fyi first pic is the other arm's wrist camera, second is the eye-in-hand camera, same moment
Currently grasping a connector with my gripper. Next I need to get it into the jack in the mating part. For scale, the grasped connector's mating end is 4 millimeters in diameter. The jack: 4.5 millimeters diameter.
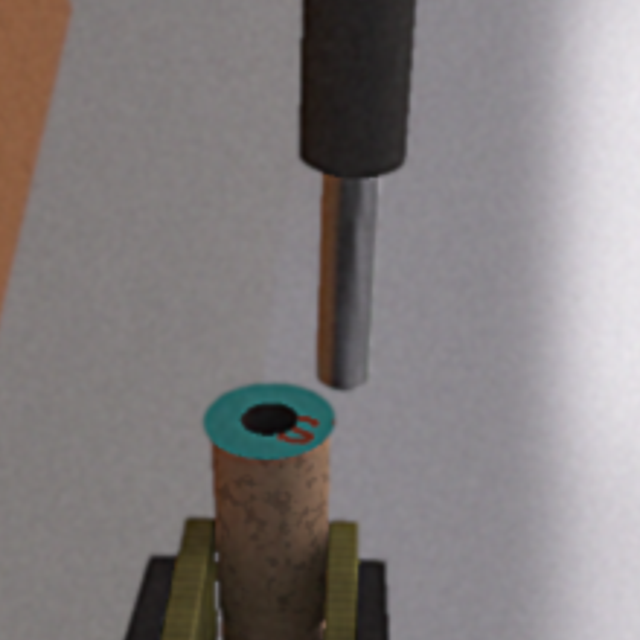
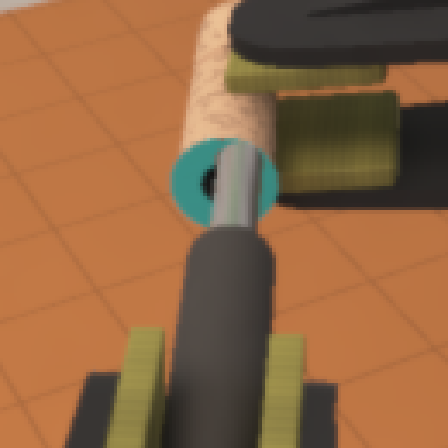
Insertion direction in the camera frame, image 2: [-0.02, -0.46, 0.89]
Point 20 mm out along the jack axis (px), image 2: (211, 305)
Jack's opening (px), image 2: (224, 184)
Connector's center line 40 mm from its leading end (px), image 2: (214, 434)
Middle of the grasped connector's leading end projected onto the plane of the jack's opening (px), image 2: (243, 130)
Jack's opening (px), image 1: (269, 419)
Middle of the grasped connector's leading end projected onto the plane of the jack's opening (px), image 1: (341, 440)
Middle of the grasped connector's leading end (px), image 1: (342, 381)
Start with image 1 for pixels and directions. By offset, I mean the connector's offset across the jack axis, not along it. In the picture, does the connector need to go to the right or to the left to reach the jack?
It needs to go to the left.
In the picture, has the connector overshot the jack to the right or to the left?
It has overshot to the right.
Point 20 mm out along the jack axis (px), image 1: (264, 181)
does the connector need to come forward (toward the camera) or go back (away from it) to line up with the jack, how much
back, 2.9 mm
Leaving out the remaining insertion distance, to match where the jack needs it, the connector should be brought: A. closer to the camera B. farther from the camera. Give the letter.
B
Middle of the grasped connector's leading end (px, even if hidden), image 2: (241, 158)
